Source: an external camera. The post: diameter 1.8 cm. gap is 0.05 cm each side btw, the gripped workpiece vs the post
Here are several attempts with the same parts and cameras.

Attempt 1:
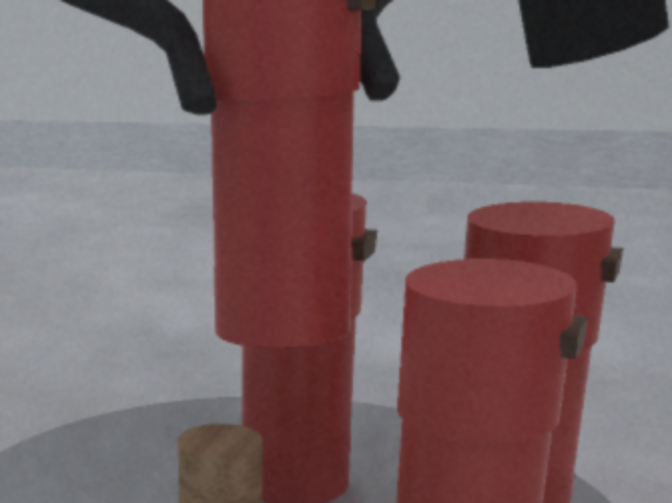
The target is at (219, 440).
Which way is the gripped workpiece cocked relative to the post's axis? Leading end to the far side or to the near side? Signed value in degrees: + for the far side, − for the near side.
-4.3
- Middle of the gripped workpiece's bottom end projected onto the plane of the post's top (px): (280, 437)
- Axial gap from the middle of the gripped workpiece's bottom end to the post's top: 23.8 mm

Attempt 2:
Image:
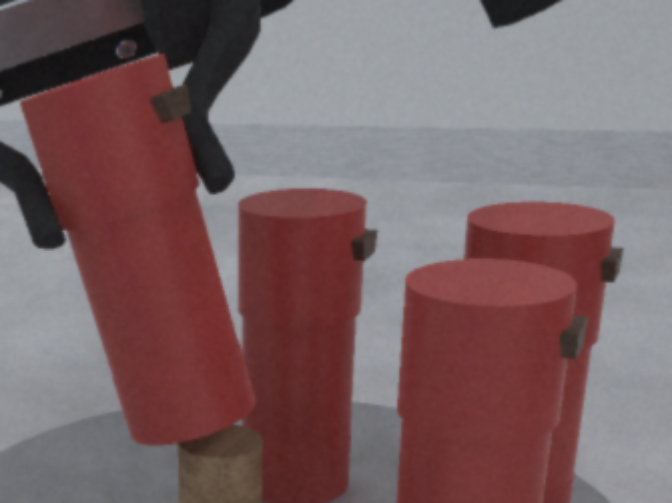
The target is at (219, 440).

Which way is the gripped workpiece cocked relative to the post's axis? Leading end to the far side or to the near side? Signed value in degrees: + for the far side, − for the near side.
-4.6
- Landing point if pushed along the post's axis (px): (193, 441)
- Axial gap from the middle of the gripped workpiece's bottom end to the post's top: 5.3 mm

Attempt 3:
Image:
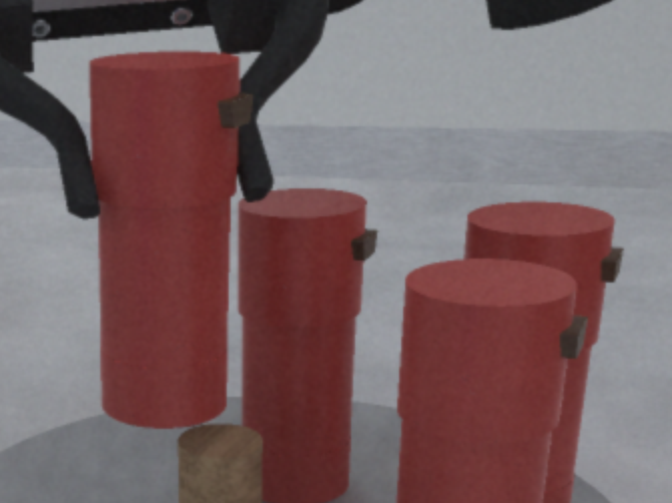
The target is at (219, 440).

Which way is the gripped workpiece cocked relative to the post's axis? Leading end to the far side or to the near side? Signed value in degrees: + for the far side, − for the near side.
-0.3
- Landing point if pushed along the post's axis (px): (164, 424)
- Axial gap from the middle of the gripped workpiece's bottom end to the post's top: 4.8 mm

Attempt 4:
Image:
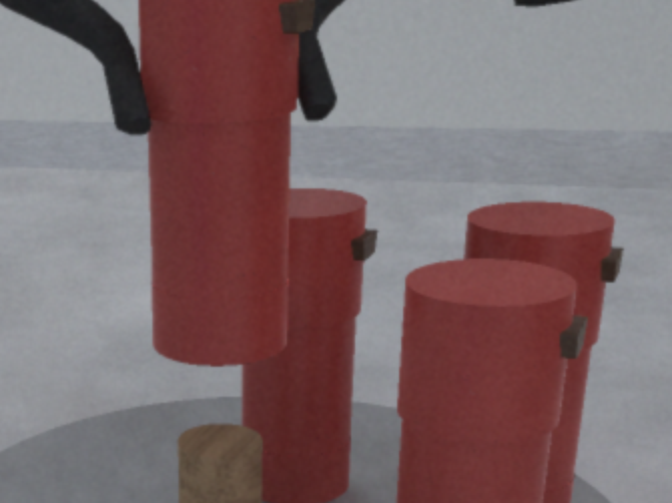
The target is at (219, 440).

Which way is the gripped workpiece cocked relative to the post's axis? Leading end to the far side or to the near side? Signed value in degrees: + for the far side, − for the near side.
0.0
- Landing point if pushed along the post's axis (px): (219, 440)
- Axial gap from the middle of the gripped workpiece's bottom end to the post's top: 21.8 mm

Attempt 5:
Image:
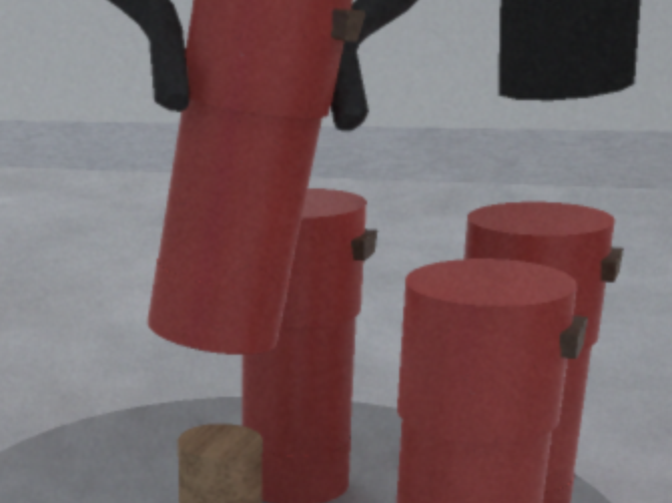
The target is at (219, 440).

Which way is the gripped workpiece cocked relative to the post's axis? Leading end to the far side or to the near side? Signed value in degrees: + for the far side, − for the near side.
-2.3
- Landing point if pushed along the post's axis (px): (212, 431)
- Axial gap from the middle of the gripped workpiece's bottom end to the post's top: 22.5 mm

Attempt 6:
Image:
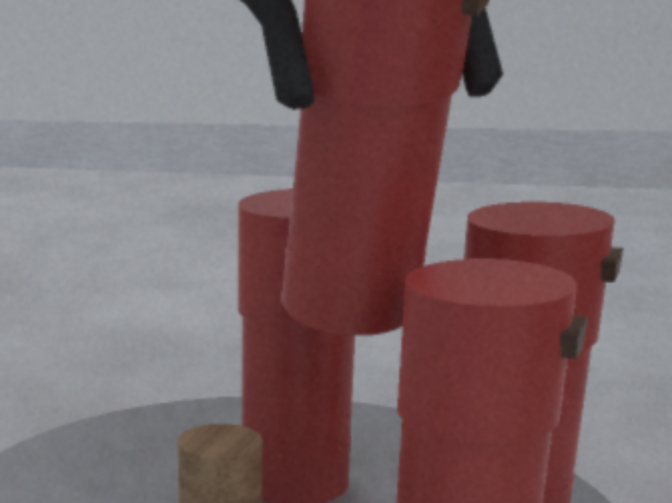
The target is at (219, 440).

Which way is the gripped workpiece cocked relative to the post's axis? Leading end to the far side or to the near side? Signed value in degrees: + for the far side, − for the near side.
10.5
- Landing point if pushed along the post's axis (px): (342, 424)
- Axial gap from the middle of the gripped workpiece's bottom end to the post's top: 27.2 mm

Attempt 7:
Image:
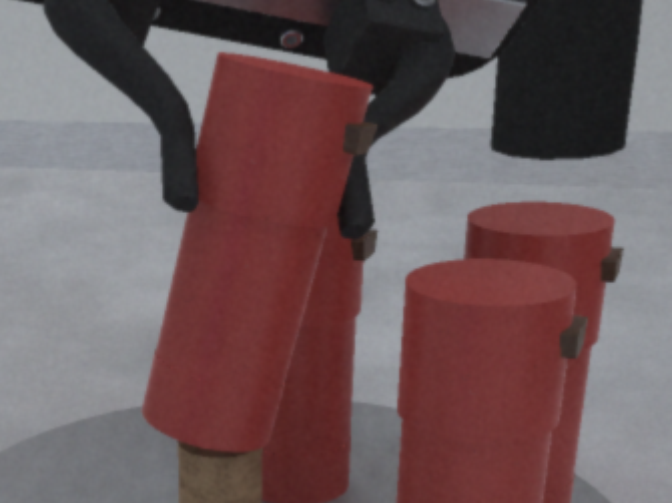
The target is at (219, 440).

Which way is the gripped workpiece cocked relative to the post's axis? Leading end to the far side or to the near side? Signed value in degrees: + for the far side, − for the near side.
-2.6
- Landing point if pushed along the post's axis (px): (205, 447)
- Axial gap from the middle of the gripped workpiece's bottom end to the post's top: 5.3 mm

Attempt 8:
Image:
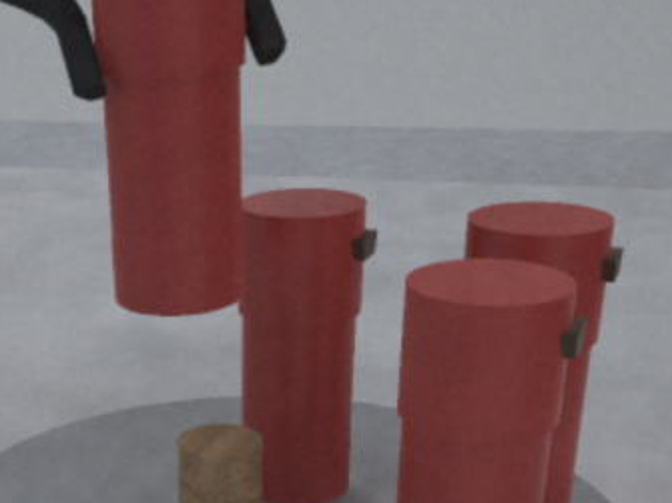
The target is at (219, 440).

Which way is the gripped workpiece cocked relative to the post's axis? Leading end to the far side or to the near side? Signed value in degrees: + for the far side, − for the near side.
0.5
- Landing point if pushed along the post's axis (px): (181, 420)
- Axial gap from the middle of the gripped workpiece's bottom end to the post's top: 28.6 mm
